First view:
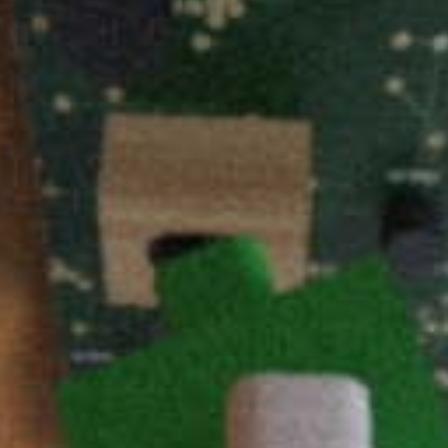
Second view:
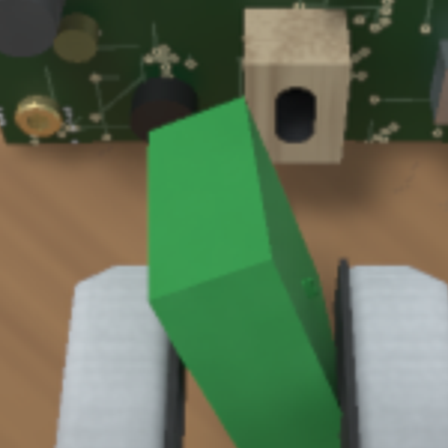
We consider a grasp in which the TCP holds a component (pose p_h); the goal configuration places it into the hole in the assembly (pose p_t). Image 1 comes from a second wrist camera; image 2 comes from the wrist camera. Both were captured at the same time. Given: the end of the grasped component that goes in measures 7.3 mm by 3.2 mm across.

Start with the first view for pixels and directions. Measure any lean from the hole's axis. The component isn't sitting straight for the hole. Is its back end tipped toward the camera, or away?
Away
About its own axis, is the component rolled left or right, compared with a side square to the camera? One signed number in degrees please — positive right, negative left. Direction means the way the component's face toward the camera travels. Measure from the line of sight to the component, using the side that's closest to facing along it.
-7
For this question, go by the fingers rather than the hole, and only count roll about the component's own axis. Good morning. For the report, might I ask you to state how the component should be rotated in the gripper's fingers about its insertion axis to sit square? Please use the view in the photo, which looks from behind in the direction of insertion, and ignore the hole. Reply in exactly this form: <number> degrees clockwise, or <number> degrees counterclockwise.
20 degrees clockwise
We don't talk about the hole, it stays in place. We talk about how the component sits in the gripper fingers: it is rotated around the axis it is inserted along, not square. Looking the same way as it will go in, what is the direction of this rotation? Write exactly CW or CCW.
CCW
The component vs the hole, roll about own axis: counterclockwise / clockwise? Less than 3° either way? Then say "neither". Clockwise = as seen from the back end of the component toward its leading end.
Counterclockwise
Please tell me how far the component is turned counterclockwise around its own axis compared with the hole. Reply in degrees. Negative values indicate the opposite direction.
19
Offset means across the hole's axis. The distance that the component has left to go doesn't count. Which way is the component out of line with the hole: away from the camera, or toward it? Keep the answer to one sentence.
It is out of line toward the camera.
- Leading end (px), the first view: (204, 262)
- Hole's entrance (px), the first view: (204, 256)
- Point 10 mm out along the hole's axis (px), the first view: (199, 364)
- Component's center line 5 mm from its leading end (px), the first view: (224, 324)
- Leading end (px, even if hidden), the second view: (233, 164)
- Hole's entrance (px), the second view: (295, 116)
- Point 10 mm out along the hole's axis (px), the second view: (297, 191)
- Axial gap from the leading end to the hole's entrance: 0.0067 m
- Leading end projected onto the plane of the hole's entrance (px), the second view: (235, 114)
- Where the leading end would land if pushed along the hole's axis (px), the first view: (208, 188)
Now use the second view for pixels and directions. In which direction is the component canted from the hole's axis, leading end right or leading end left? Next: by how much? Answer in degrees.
Left, 6°
